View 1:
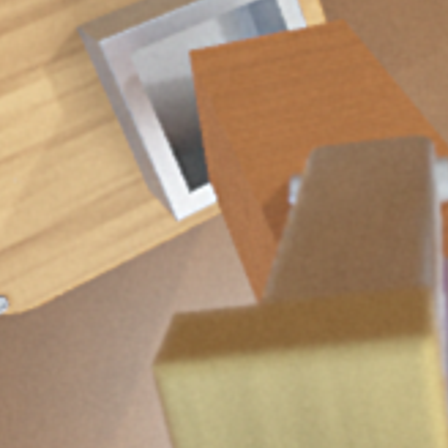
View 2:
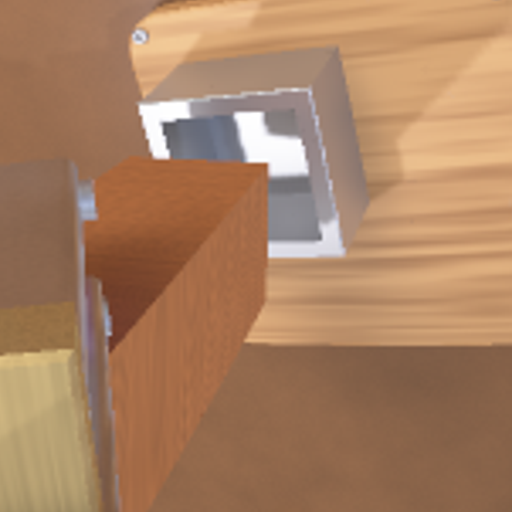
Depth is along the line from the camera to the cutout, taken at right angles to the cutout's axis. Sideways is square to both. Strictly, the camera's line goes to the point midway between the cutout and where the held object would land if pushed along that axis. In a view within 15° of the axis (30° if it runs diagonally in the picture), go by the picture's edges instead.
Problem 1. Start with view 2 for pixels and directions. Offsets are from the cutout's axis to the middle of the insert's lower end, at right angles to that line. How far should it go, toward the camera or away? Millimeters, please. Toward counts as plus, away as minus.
+2.7 mm
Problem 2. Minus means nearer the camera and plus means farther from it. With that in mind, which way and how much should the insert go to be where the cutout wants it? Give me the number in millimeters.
-2.7 mm
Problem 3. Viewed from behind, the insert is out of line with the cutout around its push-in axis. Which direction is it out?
Clockwise
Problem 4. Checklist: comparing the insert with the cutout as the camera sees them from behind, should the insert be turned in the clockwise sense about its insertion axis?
No
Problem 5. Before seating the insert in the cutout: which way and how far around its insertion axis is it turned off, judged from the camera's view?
clockwise 10°
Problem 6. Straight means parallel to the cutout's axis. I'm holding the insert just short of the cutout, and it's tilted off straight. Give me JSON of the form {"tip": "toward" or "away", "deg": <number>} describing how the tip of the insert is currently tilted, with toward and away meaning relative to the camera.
{"tip": "away", "deg": 16}
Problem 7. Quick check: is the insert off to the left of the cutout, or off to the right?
It's off to the left.
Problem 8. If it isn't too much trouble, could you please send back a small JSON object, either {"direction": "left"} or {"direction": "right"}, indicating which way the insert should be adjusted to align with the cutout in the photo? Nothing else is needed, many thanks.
{"direction": "right"}
